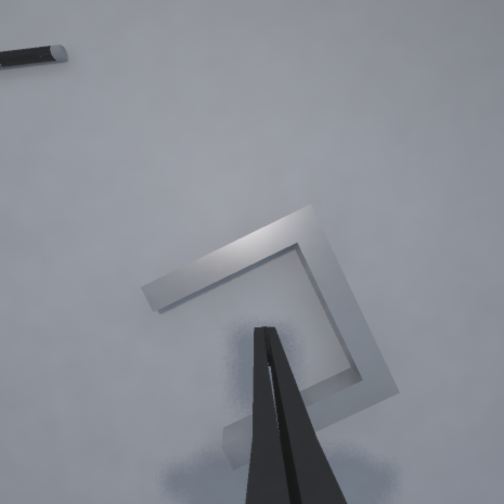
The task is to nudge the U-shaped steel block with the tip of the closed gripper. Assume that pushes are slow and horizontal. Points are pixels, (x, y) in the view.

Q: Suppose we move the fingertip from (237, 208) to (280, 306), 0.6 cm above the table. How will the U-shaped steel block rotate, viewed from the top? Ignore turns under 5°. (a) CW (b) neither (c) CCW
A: b
